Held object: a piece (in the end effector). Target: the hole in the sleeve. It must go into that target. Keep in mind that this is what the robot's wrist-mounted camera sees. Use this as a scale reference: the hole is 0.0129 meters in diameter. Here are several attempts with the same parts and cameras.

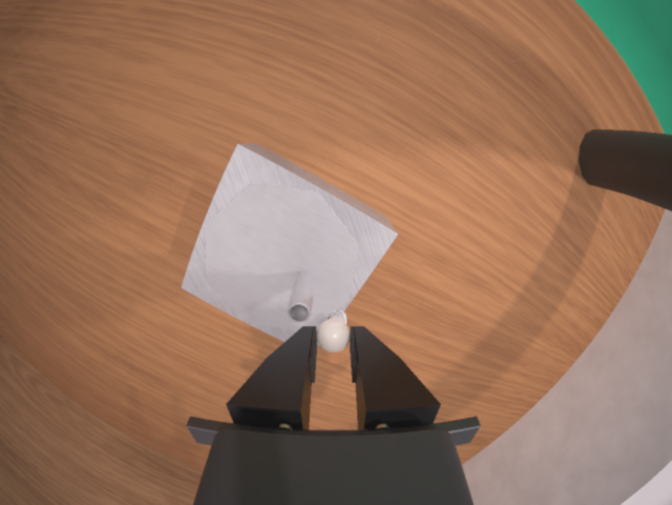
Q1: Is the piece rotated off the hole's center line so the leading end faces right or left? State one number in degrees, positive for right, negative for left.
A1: 8
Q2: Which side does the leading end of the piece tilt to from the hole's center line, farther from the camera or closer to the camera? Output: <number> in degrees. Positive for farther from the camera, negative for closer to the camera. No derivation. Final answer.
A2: 9
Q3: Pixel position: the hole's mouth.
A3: x=299, y=313
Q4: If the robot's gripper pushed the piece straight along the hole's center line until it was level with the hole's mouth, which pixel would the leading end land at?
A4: x=337, y=314
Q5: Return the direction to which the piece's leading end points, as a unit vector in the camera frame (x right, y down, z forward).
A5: [0.12, -0.22, 0.97]

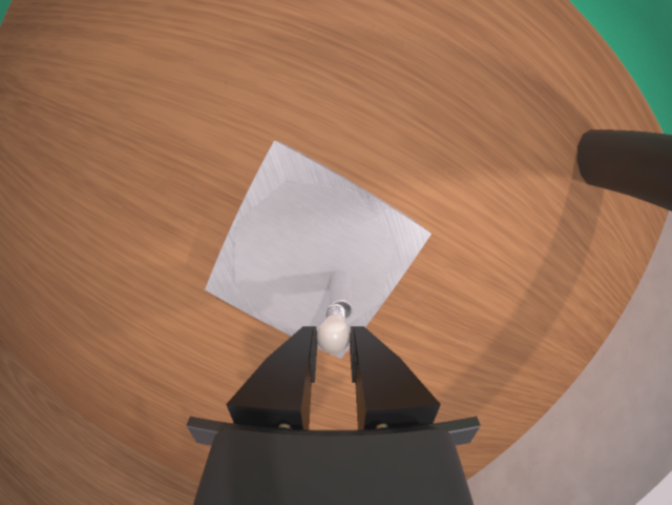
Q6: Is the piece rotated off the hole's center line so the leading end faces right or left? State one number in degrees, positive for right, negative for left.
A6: 4
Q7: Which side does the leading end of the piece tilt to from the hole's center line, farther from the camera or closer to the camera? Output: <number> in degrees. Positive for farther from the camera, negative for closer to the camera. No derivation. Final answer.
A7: -6
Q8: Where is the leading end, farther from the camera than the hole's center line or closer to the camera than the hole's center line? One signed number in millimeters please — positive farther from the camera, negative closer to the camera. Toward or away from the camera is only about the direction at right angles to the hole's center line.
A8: 0
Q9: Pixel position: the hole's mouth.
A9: x=341, y=310
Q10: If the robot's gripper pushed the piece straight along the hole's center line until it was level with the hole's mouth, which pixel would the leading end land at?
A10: x=335, y=310
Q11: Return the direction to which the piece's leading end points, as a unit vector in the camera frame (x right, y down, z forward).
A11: [0.06, -0.42, 0.91]

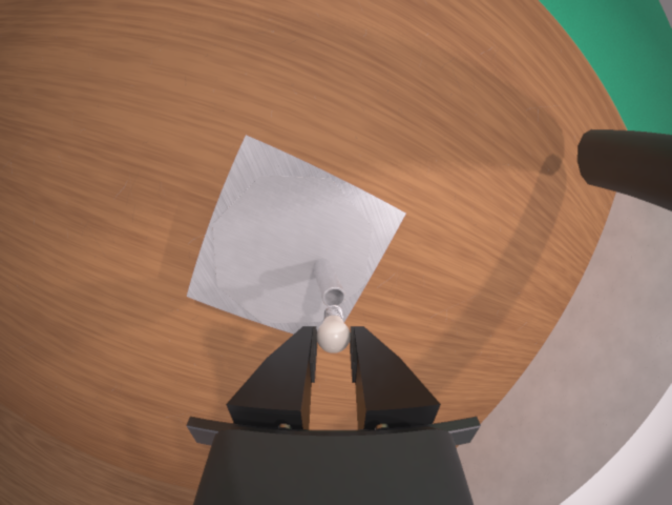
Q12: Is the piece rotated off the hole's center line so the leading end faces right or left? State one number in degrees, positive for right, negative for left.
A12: 11
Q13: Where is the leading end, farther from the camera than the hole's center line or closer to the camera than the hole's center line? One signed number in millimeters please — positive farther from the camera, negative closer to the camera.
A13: 5
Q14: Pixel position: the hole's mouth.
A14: x=334, y=297
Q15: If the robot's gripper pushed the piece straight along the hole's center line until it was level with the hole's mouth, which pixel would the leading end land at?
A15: x=331, y=306
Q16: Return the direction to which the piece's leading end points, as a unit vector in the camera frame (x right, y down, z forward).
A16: [0.00, -0.38, 0.93]

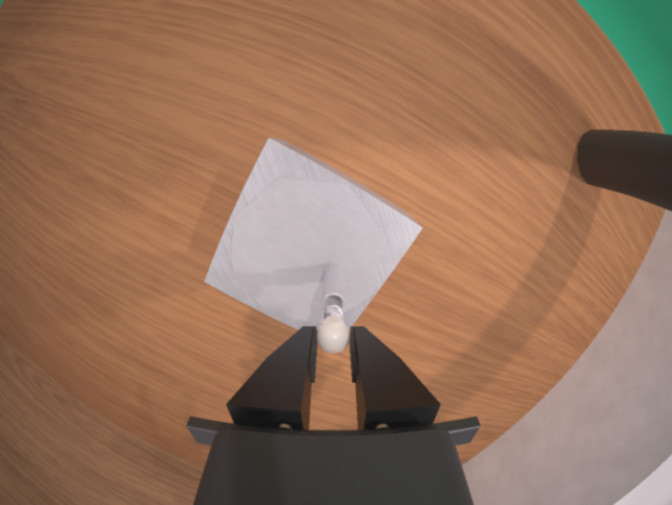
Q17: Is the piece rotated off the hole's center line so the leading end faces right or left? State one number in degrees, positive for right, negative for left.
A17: 0
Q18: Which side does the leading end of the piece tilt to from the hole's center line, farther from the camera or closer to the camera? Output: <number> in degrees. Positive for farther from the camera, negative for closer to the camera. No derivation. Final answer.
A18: 0
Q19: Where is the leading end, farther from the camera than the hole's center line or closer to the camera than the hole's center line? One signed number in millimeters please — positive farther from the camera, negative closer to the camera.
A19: 0
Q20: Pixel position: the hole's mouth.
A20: x=333, y=303
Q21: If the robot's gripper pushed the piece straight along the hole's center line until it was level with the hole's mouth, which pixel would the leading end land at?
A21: x=333, y=303
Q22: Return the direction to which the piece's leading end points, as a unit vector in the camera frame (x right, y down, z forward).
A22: [0.00, -0.38, 0.93]

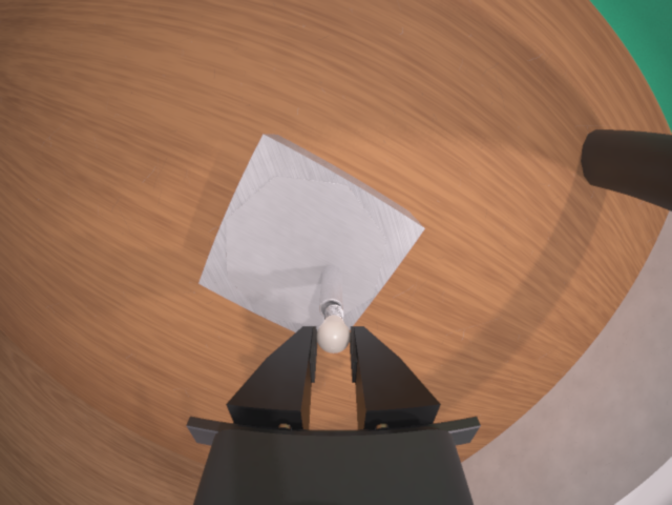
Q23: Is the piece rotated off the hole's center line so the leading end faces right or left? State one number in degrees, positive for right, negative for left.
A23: 1
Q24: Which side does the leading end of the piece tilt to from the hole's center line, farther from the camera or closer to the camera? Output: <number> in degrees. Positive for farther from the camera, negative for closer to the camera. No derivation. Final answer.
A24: 0
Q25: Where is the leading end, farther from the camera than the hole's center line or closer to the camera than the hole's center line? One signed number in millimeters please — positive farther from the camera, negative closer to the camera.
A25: 1
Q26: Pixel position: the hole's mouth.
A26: x=331, y=309
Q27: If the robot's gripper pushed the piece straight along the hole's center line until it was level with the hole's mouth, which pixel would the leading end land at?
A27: x=334, y=310
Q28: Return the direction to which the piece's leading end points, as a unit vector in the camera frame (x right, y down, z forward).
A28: [0.02, -0.40, 0.92]

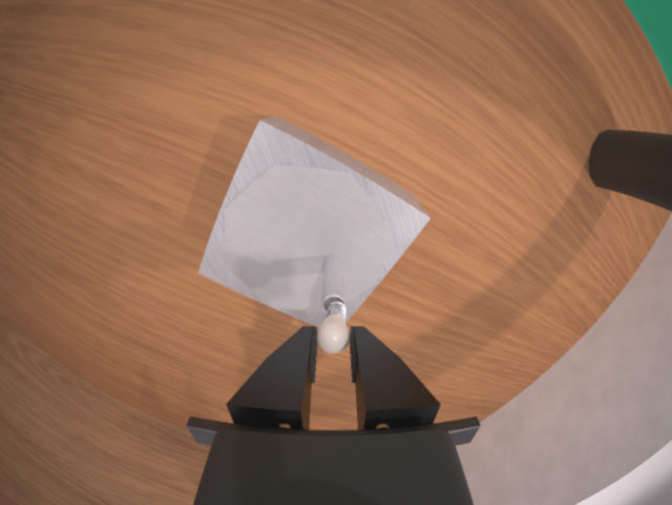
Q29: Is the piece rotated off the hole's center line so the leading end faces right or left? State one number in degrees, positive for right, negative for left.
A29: 6
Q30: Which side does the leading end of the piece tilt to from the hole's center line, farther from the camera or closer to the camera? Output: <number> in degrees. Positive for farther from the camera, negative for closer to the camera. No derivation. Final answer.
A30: 0
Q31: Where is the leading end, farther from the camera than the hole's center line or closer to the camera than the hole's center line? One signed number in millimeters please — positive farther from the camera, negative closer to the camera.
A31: 1
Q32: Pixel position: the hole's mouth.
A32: x=333, y=305
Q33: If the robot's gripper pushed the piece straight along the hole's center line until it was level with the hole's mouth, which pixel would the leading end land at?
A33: x=337, y=306
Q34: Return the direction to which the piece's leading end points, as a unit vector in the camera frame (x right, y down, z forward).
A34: [0.10, -0.51, 0.85]

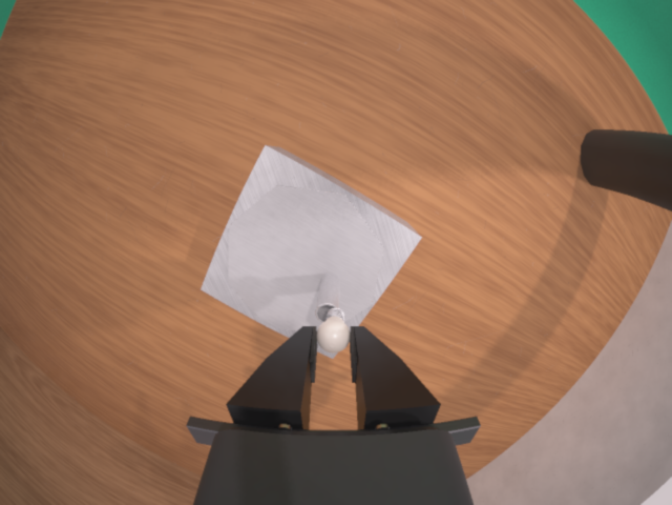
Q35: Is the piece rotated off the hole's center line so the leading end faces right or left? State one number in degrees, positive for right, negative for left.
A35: 2
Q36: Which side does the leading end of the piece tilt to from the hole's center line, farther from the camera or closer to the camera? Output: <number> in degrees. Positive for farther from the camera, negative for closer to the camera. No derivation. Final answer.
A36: 3
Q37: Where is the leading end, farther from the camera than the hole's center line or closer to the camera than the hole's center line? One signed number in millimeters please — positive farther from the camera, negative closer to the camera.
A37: -1
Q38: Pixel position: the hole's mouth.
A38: x=327, y=313
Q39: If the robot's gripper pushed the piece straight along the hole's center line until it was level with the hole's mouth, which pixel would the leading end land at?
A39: x=335, y=313
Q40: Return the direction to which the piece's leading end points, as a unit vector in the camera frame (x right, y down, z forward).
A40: [0.06, -0.28, 0.96]

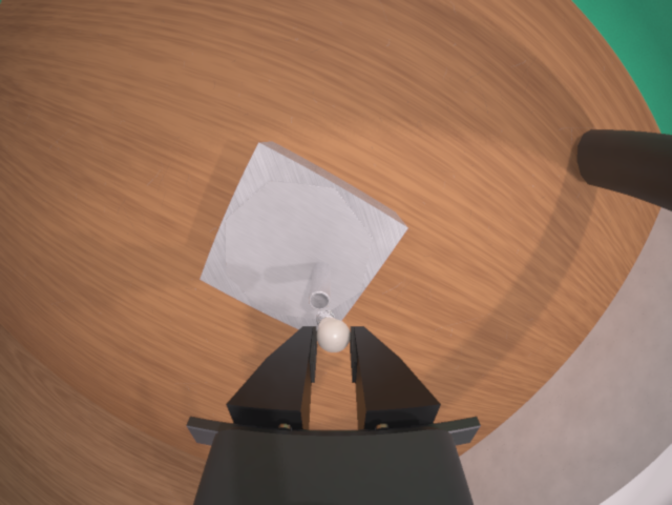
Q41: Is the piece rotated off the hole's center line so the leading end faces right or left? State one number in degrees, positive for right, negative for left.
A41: -13
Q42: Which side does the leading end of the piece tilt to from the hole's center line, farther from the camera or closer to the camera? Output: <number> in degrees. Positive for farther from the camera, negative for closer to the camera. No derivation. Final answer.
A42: 11
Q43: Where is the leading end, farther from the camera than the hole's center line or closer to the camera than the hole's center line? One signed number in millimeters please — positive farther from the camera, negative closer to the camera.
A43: -2
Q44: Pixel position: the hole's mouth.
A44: x=319, y=301
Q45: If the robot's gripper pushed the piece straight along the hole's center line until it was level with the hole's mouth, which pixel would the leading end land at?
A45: x=325, y=299
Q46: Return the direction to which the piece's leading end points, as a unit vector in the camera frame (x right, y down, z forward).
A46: [-0.23, -0.22, 0.95]
